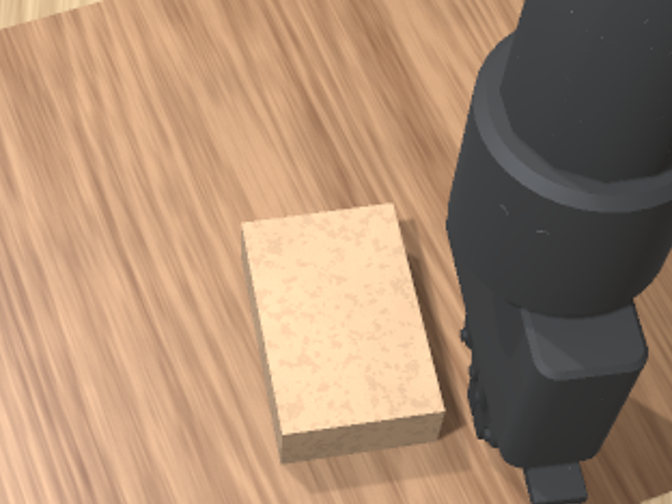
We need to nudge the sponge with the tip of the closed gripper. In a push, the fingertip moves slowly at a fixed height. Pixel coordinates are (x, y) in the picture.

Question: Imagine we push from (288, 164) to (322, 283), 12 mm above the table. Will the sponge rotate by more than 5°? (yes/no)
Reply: no
